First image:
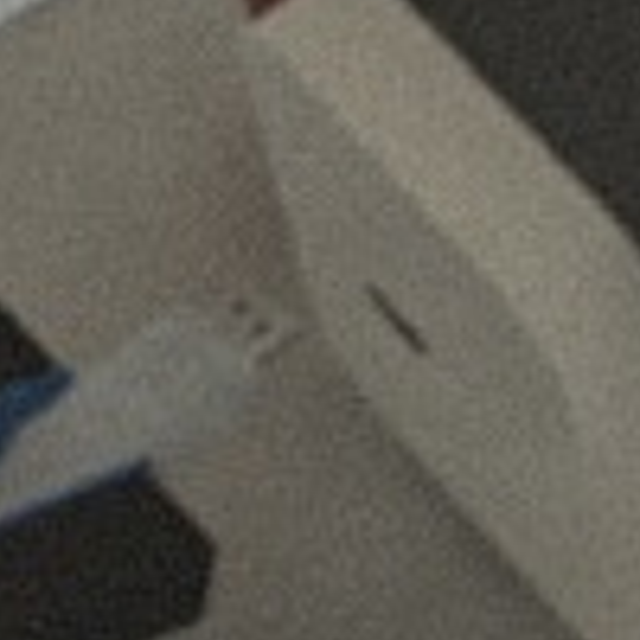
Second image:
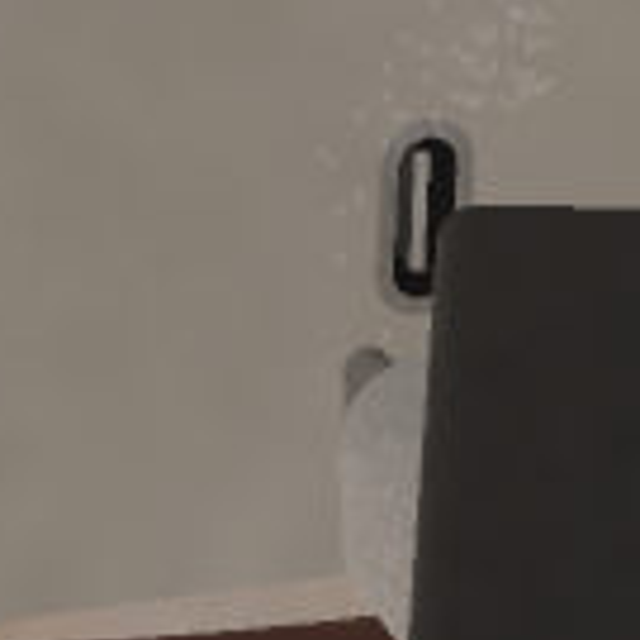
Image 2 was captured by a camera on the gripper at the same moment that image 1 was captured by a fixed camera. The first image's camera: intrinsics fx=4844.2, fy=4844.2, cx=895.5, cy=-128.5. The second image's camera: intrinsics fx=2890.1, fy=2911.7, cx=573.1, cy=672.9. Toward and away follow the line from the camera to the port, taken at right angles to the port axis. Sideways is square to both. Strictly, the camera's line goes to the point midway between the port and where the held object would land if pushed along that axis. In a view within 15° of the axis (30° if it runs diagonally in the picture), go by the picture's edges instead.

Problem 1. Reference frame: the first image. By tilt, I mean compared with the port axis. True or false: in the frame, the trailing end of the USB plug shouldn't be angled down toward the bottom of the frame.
True
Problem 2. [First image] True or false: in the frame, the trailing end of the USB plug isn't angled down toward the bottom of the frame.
False
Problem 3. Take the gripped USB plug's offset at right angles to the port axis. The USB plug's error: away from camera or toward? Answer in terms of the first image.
Toward the camera.
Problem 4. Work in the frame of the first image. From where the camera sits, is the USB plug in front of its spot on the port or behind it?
in front
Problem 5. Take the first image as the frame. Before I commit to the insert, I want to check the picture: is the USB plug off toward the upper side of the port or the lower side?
It's off toward the upper side in the picture.
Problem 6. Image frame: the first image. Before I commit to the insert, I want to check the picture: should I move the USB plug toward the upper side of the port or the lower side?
Move it toward the lower side in the picture.
